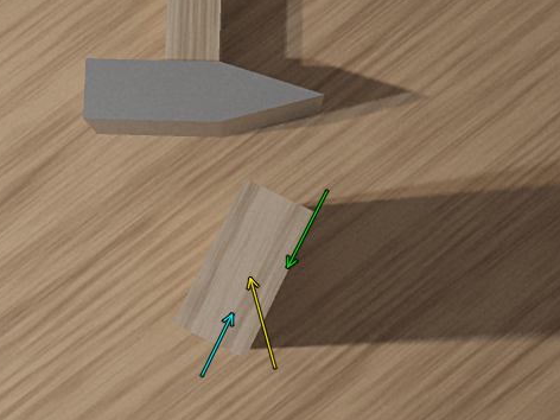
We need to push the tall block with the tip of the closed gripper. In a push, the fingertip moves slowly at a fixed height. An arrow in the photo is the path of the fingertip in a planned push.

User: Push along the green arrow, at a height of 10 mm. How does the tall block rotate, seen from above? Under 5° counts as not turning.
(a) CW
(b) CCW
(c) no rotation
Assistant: a
